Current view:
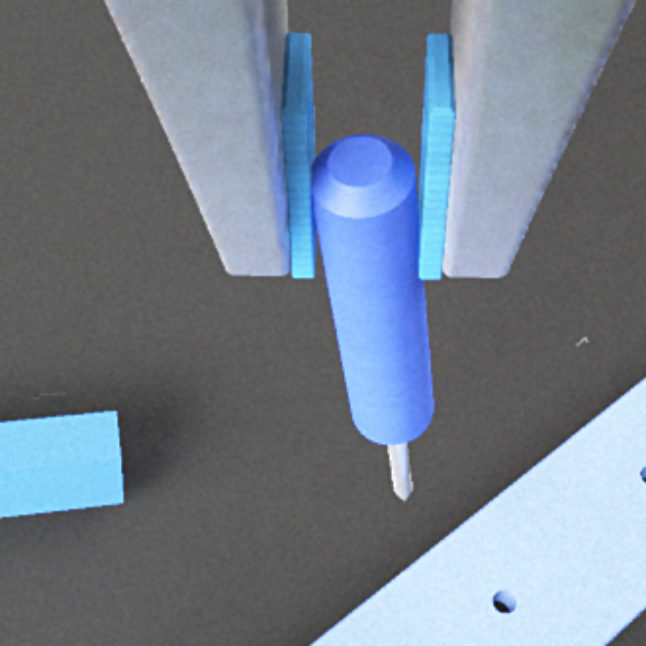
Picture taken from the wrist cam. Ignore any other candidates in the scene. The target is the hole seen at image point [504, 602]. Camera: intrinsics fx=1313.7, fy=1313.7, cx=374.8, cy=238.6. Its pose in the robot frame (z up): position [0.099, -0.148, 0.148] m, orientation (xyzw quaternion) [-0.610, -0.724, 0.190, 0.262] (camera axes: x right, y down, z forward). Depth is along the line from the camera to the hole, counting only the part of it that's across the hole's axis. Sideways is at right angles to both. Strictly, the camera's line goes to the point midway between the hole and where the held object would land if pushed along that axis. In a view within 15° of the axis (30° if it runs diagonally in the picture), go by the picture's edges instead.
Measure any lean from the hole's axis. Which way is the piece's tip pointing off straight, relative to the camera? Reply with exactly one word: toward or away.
away
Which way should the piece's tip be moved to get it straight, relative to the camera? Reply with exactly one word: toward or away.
toward
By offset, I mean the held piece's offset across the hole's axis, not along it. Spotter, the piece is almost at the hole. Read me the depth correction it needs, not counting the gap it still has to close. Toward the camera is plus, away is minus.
+3 mm
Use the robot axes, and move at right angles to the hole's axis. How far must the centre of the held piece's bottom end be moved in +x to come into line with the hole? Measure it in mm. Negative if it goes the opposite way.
9
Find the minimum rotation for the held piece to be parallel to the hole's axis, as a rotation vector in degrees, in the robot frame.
[-12, -3, 0]
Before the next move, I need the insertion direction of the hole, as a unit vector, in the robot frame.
[0.00, 0.00, -1.00]
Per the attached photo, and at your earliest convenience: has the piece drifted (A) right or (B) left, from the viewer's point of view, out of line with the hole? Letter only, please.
B
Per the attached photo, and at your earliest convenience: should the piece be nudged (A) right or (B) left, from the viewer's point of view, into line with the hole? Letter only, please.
A
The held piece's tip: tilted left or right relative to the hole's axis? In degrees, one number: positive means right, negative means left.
10.8
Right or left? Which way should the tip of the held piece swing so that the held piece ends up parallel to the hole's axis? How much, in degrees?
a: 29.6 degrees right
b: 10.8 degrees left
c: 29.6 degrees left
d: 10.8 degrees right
b
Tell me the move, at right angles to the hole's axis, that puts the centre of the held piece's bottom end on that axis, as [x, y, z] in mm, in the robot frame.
[8.8, 16.3, 0.0]
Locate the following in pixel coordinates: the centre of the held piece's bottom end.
[404, 499]
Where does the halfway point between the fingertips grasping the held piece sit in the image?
[367, 241]
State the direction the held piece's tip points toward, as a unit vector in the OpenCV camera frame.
[0.07, 0.58, 0.81]
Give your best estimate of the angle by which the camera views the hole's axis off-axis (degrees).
25.5
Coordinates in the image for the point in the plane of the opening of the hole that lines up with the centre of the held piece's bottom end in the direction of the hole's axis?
[395, 523]
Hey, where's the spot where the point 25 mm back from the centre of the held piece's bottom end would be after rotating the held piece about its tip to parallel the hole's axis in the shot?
[438, 410]
